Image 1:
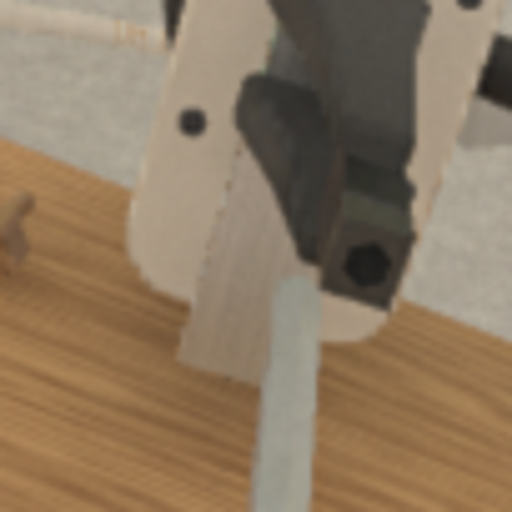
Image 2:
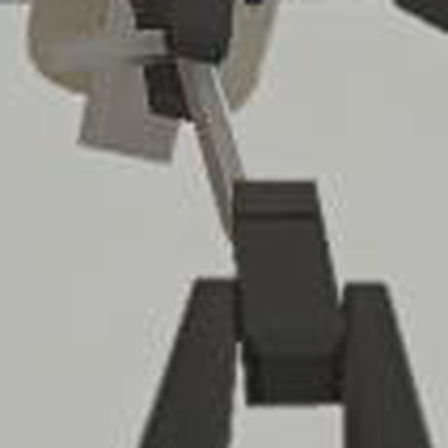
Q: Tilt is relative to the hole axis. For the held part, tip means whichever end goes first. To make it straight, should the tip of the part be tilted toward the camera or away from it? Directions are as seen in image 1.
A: The tip should be tilted 6° away from the camera.
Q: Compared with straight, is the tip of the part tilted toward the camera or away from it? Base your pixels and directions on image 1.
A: The tip is tilted 6° toward the camera.
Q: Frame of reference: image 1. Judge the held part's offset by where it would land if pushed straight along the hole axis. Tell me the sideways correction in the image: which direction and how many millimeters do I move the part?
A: Right, 7.2 mm
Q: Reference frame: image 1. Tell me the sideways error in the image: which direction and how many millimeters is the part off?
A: Left, 7.2 mm
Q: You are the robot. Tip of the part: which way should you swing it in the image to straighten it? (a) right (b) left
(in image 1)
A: b
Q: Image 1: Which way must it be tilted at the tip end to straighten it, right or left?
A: left
